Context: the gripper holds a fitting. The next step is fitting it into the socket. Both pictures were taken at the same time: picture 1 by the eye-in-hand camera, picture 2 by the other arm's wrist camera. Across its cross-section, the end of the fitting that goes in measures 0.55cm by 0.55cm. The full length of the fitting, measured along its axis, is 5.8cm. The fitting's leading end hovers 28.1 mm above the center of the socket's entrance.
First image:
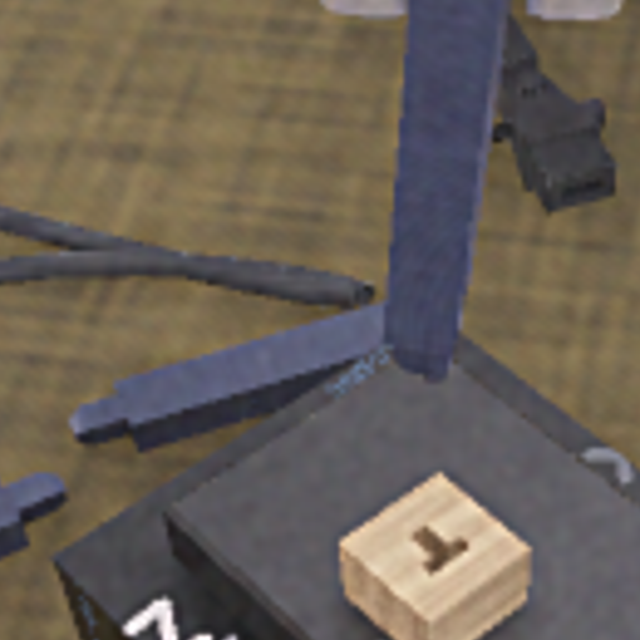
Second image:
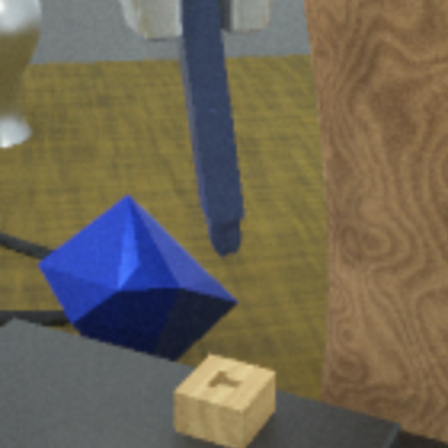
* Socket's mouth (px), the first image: [434, 545]
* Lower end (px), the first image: [420, 369]
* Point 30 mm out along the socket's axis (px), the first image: [429, 348]
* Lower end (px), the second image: [228, 253]
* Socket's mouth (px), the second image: [225, 381]
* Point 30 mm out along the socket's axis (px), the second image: [225, 247]
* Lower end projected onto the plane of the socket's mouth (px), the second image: [228, 378]
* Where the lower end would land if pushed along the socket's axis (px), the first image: [426, 551]
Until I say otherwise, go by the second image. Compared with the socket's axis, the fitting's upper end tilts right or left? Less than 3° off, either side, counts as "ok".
Left
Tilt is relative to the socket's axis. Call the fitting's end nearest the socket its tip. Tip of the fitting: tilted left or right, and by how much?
Right by 7°
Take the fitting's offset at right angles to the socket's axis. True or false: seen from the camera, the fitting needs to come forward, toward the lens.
True
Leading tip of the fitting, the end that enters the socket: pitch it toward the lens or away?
Away
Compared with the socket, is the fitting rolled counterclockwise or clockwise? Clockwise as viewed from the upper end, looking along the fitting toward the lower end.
Counterclockwise
